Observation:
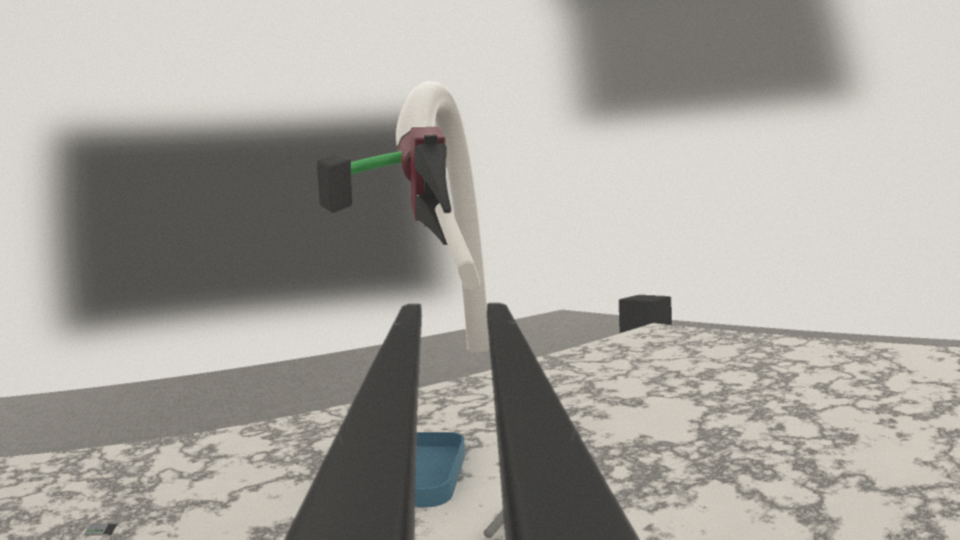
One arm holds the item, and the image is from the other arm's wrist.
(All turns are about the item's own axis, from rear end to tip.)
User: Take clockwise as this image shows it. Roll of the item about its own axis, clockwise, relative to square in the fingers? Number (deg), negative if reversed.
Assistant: -18
